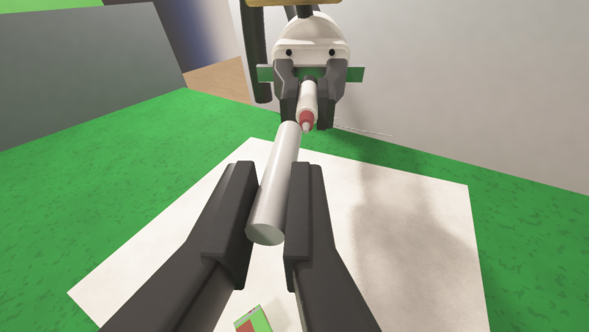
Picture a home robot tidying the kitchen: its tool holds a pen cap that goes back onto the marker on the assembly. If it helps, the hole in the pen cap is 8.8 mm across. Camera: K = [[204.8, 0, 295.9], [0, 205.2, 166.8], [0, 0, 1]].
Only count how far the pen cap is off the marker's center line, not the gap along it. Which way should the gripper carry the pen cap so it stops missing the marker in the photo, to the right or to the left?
It should carry it to the right.
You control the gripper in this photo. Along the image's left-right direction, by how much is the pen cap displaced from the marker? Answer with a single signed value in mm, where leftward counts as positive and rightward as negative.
+7.2 mm
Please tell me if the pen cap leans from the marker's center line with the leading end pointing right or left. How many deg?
Right, 2 degrees
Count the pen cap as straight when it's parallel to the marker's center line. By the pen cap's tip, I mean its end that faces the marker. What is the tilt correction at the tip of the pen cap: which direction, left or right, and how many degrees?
Left, 2°
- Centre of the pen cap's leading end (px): (290, 131)
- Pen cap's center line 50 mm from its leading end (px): (267, 221)
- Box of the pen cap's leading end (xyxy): [278, 120, 302, 141]
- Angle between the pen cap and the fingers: 4 degrees
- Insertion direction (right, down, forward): [0.07, -0.66, 0.75]
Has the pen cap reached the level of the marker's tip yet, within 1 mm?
Yes
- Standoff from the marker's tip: 0.4 mm
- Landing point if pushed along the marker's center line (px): (290, 130)
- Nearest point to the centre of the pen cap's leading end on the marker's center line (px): (305, 132)
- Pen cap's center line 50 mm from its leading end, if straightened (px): (274, 223)
